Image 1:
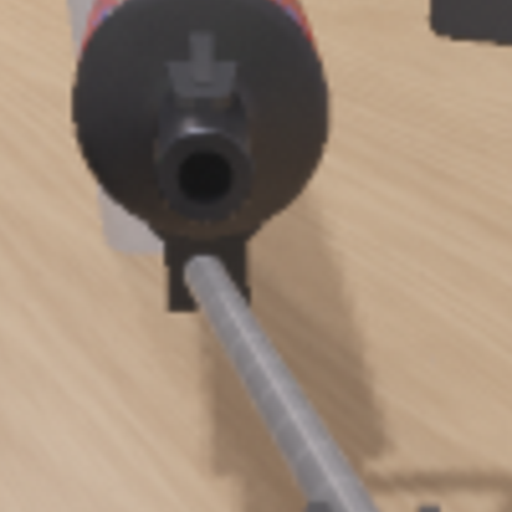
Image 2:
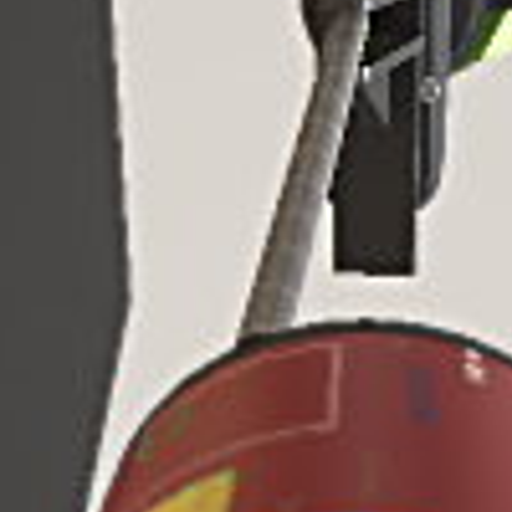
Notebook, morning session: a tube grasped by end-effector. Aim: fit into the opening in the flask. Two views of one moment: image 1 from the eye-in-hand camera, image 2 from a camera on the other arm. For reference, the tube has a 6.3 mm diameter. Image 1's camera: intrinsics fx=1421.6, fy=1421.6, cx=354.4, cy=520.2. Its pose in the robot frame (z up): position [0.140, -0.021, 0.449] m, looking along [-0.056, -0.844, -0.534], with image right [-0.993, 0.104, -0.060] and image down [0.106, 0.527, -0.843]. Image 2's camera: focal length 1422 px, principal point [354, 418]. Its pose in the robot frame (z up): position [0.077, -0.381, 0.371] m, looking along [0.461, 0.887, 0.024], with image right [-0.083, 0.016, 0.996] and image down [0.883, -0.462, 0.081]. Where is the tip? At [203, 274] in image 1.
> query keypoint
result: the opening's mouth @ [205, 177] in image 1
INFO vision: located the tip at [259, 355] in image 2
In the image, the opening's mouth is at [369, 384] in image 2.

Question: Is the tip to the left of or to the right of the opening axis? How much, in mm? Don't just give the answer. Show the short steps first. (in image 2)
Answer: Tip at [259, 355], opening at [369, 384]
Gap along the axis ≈ 8.8 mm
Pushed straight in, it lands at [253, 389]
Its miss has a component of 115.0 px to the left
Scale that way ≈ 9.14 px/mm
Offset = 115.0 / 9.14 = 12.6 mm
Answer: 12.6 mm left

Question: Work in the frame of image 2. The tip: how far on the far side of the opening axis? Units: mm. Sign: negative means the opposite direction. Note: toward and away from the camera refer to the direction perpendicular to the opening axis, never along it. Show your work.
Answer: Image 2: tip at [259, 355], opening at [369, 384]
Image 1: tip at [203, 274], opening at [205, 177]
Let g be the gap along the axis, d the offset away from image 2's camera, and s the offset to the right in image 2
s ≈ -12.6 mm
In image 2 it looks 3.0 mm out along the axis: 0.44 g - 0.89 d - 0.08 s = 3.0
In image 1 it looks -0.9 mm across the axis (right is positive): -1.0 d - 0.09 s = -0.9
Solving: g = 8.6 mm, d = 2.0 mm
Answer: 2.0

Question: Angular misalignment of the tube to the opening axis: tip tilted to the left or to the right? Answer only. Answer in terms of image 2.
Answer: Left

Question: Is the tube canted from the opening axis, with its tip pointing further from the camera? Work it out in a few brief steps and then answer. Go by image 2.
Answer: Tip at [259, 355]
50 mm back along its center line: [313, 159]
If it were straight, that would be at [286, 211]
The difference has a component of 56.3 px nearer to the camera
At about 6.63 px/mm, that's 56.3 / 6.63 = 8.5 mm
Its rear end leans asin(8.5 / 50) = 10° that way, so its tip points further from the camera
Answer: Yes
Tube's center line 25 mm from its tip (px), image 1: [234, 325]
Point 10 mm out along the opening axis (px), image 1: [206, 198]
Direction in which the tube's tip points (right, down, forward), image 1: [-0.26, -0.44, 0.86]
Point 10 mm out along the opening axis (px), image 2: [370, 346]
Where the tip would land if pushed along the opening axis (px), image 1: [203, 254]
